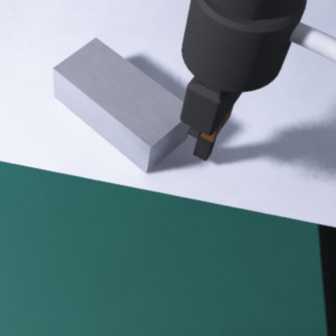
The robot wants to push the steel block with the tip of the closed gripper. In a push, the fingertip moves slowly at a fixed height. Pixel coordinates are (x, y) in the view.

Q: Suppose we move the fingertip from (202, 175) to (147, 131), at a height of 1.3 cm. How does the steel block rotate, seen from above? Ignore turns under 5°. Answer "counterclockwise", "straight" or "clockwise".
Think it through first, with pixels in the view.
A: In the view, it goes mostly left.
The center of mass is at (120, 103). Projected to the push's height, it's at (119, 109).
The push's line passes through the center of mass.
Pushing left, through the center of mass, slides it with almost no turn.
Answer: straight
